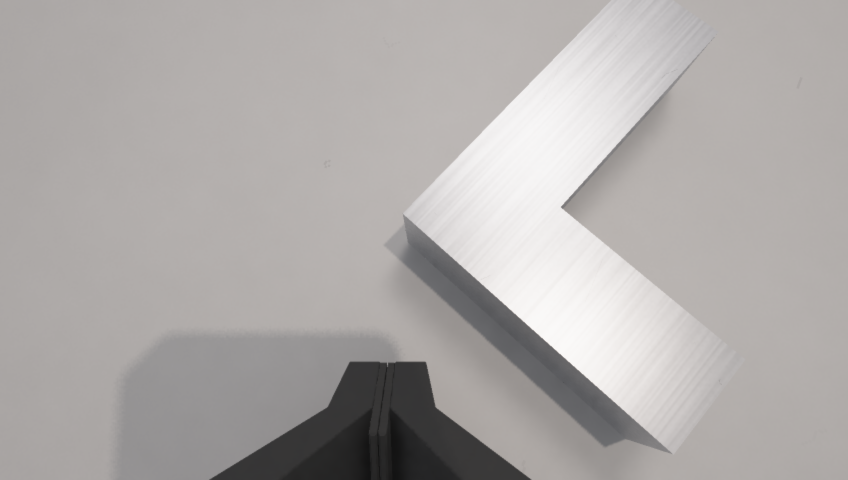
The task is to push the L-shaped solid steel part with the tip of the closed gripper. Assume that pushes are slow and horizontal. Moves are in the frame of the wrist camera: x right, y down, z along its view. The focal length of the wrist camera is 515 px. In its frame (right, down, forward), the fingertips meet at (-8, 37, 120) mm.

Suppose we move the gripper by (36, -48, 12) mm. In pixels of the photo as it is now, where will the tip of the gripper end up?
(531, 199)

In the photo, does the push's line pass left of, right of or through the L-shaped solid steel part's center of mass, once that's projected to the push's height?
Left of it

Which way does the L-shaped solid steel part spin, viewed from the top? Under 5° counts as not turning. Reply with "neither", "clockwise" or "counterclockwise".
clockwise
